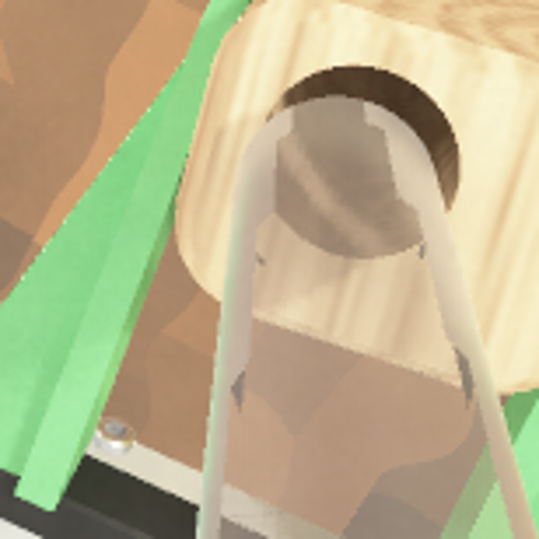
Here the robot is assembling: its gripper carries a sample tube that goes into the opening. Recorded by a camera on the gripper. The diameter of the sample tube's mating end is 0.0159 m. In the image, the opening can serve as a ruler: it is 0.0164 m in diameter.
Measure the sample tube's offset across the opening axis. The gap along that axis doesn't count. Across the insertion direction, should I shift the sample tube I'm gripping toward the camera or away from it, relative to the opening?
I should shift it toward the camera.
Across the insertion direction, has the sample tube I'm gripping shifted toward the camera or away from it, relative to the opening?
It has shifted away from the camera.
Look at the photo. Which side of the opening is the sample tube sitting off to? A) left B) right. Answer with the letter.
A
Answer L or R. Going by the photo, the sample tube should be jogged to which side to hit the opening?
R
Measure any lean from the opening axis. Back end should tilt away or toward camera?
away
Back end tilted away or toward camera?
toward
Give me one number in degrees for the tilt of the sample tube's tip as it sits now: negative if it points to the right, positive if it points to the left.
+9°
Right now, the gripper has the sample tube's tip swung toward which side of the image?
Left
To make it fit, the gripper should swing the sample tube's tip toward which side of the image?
Right
